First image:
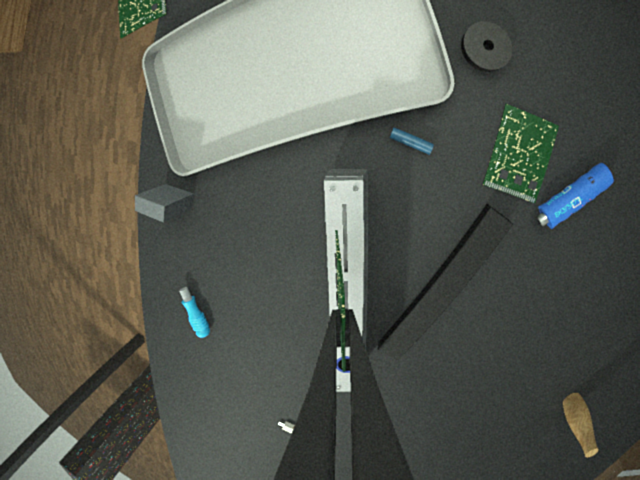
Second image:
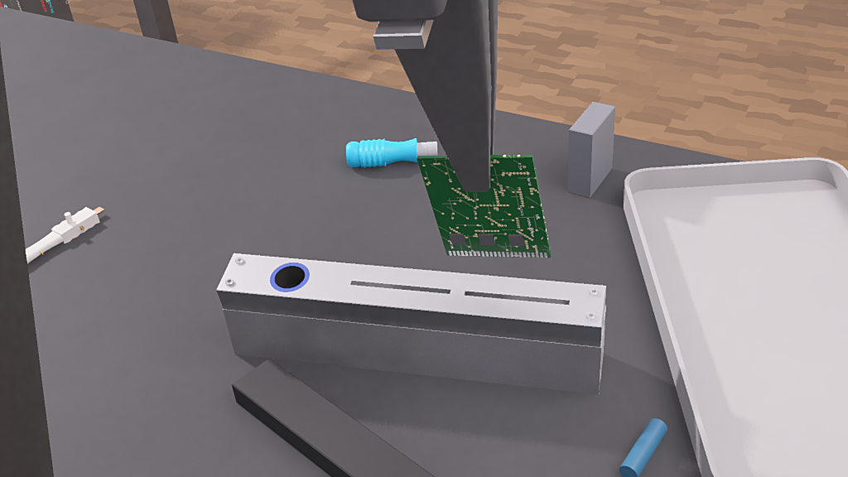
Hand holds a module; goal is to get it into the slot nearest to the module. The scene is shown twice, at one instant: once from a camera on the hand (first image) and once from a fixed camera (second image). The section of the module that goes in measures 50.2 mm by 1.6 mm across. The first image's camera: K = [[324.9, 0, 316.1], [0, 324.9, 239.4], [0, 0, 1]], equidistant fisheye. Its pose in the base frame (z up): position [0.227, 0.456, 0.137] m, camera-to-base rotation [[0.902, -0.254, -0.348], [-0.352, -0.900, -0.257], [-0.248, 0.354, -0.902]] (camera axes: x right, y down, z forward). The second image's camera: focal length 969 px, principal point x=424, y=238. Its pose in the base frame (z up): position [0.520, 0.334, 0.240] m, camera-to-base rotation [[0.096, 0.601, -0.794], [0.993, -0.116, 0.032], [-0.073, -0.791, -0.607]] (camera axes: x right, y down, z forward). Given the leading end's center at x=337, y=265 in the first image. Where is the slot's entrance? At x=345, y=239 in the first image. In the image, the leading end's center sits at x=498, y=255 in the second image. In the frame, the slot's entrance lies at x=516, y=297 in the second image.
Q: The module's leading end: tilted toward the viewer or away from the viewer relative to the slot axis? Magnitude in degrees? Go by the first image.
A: 4.6° toward

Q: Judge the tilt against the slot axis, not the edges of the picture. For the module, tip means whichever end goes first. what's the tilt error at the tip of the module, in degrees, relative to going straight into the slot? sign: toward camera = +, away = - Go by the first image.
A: +4.6°

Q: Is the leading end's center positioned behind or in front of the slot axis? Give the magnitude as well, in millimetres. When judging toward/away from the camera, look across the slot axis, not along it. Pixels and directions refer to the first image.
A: 8.8 mm behind

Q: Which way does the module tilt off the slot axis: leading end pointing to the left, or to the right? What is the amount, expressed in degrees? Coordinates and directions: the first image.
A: 6.3° left

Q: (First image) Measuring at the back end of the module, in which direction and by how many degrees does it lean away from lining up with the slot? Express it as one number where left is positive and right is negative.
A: -6.3°

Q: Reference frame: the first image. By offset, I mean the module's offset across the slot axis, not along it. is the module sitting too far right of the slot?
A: no

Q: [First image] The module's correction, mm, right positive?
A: 3.3 mm

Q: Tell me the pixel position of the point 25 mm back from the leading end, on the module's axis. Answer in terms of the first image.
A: x=339, y=286

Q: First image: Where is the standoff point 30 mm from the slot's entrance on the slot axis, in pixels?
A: x=343, y=256

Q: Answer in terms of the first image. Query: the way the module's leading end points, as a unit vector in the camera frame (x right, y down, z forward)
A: [0.01, -0.44, 0.90]

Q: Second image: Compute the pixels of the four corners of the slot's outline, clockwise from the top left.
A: x=464, y=290, x=569, y=300, x=569, y=305, x=463, y=295

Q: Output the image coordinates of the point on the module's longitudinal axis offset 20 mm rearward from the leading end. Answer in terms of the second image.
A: x=491, y=228

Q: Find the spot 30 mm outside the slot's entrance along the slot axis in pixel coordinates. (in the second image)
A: x=514, y=255

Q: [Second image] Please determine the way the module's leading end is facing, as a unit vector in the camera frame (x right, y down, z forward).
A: [0.21, 0.63, 0.75]

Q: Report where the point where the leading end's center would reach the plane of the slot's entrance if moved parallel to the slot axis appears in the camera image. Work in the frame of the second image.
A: x=500, y=289

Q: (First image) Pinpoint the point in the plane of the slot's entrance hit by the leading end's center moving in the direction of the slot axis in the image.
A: x=339, y=250

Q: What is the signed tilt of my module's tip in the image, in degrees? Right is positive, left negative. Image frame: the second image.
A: 6.3°

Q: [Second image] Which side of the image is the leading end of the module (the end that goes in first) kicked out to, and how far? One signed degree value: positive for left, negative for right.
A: -6.3°
